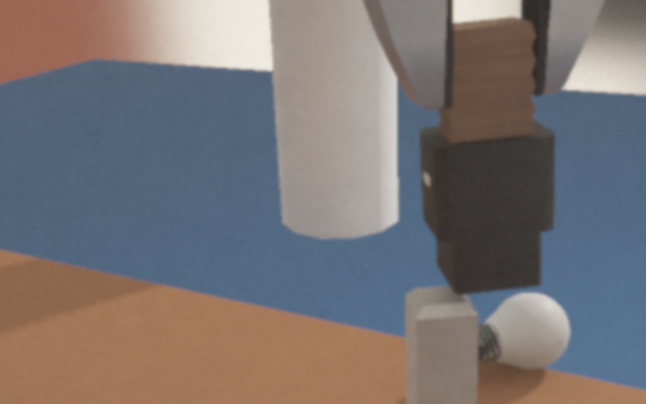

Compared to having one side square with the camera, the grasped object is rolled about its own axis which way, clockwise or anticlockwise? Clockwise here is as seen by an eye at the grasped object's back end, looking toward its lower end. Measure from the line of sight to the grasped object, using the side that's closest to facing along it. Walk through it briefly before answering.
Across its lower end, its midline runs from (445, 280) to (529, 270)
Square to the camera, that would run from (443, 275) to (531, 274)
So it's rolled about 15° anticlockwise
Answer: Anticlockwise
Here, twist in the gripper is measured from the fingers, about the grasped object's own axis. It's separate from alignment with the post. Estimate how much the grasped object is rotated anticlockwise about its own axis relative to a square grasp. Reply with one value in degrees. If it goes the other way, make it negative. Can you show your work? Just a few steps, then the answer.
Across its lower end, its midline runs from (445, 280) to (529, 270)
Square in the fingers, that would run from (448, 283) to (525, 267)
So it's rolled about 13° clockwise
Answer: -13
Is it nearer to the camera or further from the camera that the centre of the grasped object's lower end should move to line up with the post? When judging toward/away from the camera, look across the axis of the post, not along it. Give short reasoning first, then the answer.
Lower end at (487, 275), post at (440, 295)
Gap along the axis ≈ 2.4 mm
Pushed straight on, it lands at (487, 285)
Its miss has a component of 10.2 px further from the camera
Scale that way ≈ 2.02 px/mm
Offset = 10.2 / 2.02 = 5.0 mm
Answer: Nearer
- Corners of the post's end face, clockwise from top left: (416, 288), (456, 285), (466, 302), (424, 305)
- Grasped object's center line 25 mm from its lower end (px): (485, 156)
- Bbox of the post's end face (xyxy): [416, 285, 466, 305]
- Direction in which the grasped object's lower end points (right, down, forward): [0.09, 0.93, 0.36]
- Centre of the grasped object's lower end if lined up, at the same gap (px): (440, 284)
